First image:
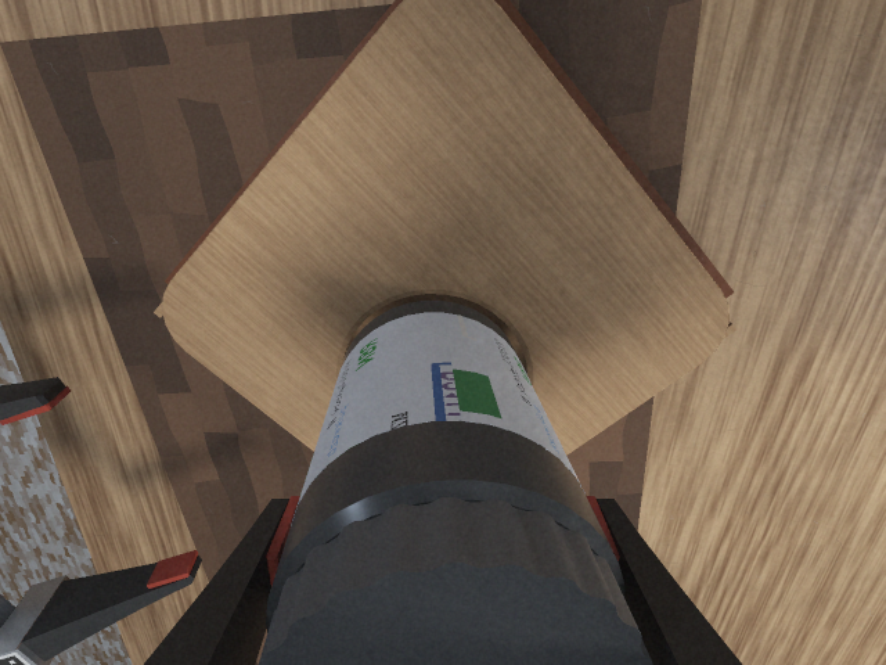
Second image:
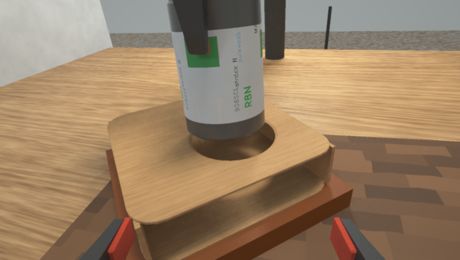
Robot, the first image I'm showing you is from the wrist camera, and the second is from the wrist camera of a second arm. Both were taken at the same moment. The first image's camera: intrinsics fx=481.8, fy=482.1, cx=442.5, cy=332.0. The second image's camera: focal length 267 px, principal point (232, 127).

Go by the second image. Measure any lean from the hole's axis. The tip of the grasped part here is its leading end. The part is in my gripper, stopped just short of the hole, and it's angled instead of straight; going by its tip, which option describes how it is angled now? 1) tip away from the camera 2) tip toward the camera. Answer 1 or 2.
2
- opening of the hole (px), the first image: (434, 382)
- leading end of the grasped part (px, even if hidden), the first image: (431, 383)
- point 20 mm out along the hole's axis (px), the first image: (431, 412)
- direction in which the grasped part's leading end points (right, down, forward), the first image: [-0.06, -0.37, 0.93]
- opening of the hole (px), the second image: (232, 134)
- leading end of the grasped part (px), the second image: (226, 124)
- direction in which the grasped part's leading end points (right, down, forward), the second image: [0.08, 0.91, 0.40]
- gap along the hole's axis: 9.3 mm
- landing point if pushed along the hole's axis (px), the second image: (226, 134)
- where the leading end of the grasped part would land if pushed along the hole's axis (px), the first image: (432, 370)
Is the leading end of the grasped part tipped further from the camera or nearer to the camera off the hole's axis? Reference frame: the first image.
further
